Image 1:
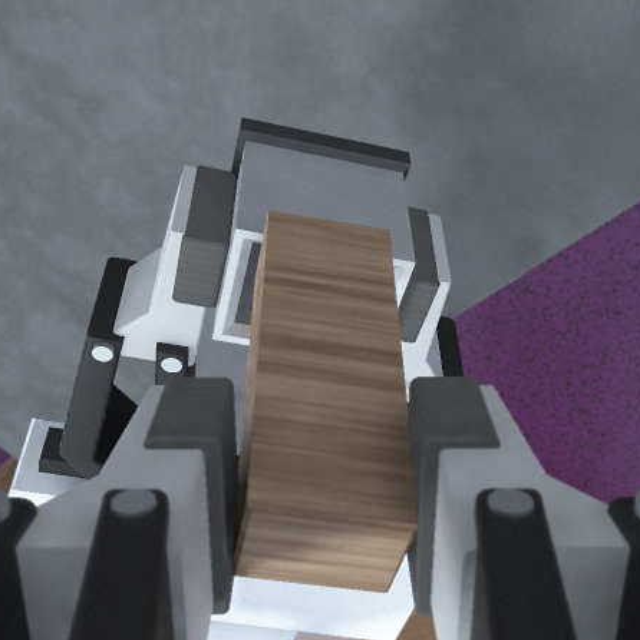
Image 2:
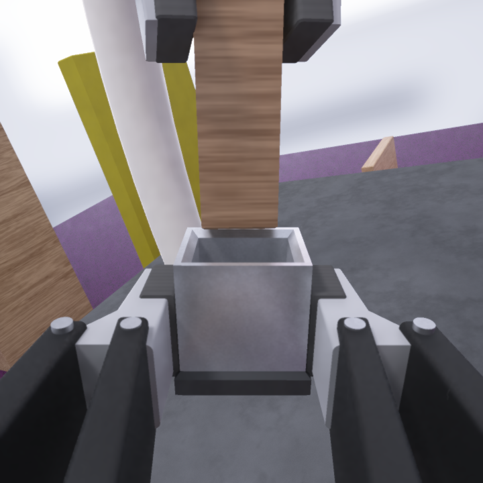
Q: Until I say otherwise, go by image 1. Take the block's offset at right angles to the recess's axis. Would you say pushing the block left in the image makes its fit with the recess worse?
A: No
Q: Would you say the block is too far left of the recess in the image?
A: No
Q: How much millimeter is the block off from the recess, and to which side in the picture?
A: 2 mm to the right
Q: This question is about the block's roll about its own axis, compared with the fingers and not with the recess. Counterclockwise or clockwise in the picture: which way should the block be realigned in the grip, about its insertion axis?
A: counterclockwise
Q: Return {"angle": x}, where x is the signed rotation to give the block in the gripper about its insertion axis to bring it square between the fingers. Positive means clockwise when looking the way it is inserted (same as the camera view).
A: {"angle": -12}
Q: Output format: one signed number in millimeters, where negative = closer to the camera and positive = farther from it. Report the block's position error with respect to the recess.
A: -14
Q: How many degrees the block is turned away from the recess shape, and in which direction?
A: 2° counterclockwise
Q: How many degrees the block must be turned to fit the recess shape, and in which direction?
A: 2° clockwise
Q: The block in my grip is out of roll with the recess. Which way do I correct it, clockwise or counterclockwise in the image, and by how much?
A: Clockwise, by 2°.
